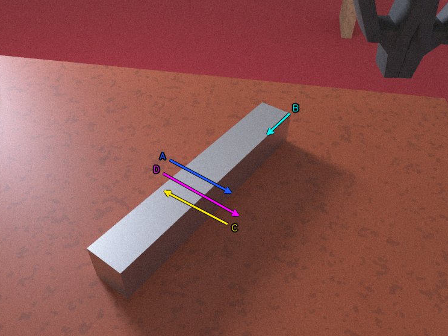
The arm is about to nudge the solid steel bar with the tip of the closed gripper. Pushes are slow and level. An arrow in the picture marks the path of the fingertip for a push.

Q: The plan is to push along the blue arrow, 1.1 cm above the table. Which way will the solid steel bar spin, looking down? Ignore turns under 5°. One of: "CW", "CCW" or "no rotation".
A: CW
